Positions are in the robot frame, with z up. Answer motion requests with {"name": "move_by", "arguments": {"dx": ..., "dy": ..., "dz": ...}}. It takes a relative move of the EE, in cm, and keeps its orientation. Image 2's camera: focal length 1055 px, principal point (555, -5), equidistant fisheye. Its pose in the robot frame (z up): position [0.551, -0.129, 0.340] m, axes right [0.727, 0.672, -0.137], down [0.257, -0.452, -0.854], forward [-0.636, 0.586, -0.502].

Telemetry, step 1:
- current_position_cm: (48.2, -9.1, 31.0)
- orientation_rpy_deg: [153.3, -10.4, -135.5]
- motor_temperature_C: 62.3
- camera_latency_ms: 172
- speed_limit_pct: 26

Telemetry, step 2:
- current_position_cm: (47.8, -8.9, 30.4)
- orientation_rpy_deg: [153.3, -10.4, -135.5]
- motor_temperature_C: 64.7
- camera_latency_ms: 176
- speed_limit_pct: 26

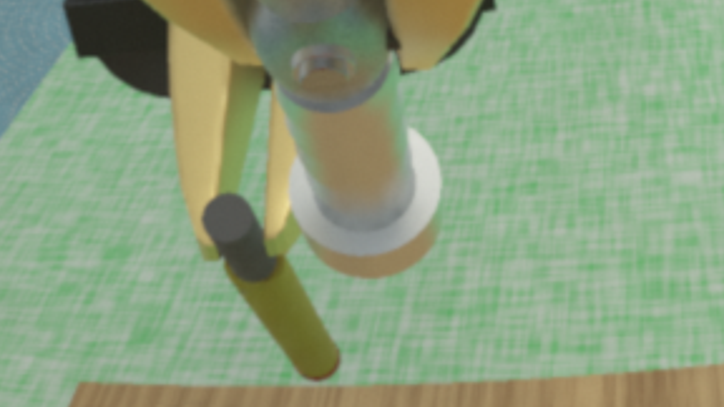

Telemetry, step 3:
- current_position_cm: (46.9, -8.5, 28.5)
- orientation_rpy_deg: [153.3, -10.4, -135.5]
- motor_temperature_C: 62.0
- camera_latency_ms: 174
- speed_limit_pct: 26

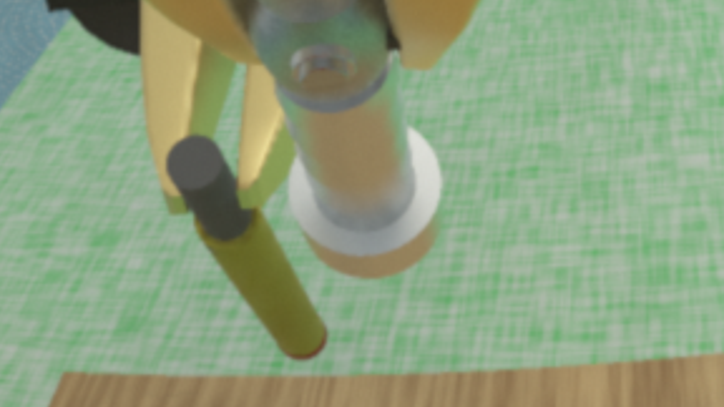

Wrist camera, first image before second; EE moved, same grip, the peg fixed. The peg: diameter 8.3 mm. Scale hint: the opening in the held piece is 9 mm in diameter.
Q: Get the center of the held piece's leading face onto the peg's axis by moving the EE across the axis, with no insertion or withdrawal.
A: {"name": "move_by", "arguments": {"dx": -2.2, "dy": -1.3, "dz": 0.8}}

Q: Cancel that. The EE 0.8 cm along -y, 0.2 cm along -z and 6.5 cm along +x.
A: {"name": "move_by", "arguments": {"dx": 6.5, "dy": -0.8, "dz": -0.2}}

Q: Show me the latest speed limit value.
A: 26%
